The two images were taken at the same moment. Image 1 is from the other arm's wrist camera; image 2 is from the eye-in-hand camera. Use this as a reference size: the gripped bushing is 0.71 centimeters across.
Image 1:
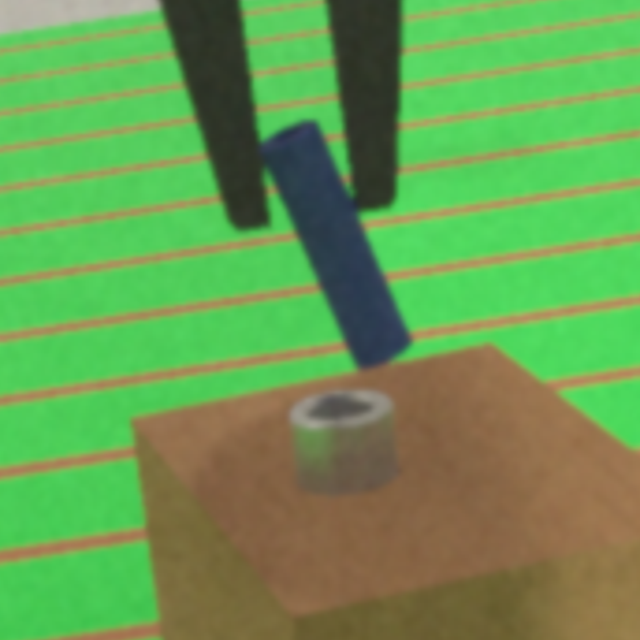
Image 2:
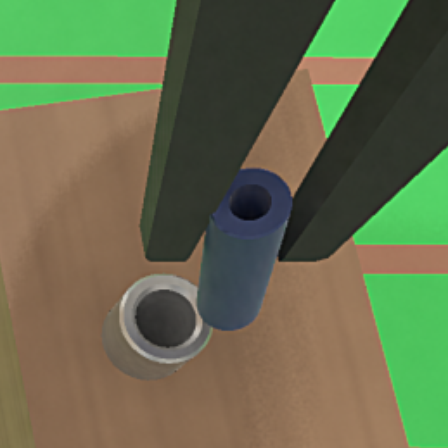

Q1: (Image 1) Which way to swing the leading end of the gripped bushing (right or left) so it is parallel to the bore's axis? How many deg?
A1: left, 17.5 degrees
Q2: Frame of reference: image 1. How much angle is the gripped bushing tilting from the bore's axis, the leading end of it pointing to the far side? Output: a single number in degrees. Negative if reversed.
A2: 1.0
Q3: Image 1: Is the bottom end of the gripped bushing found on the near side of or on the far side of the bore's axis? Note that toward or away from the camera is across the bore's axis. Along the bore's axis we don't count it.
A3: far side
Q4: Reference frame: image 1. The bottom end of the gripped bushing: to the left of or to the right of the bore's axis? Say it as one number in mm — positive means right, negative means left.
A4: 5
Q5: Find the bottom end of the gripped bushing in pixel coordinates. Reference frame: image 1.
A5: [384, 353]
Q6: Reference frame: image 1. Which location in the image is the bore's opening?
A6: [340, 406]
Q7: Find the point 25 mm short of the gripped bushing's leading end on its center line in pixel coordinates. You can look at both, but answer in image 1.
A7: [293, 147]
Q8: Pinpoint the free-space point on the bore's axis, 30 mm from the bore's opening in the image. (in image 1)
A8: [312, 136]
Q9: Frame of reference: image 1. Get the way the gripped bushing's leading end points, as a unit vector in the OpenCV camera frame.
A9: [0.42, 0.79, 0.44]
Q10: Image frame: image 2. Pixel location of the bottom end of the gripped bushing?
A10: [228, 302]
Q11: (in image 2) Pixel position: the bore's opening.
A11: [167, 316]
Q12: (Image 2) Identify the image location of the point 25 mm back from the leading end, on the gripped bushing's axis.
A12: [248, 209]
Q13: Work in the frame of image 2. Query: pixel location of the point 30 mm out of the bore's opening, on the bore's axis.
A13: [276, 212]
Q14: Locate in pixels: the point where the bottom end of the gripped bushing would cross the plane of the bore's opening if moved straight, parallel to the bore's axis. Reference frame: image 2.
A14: [211, 316]
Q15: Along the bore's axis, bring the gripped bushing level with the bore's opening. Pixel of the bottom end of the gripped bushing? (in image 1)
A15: [388, 398]
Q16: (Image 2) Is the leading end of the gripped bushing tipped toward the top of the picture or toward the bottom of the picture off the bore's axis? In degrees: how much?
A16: down, 1.5 degrees
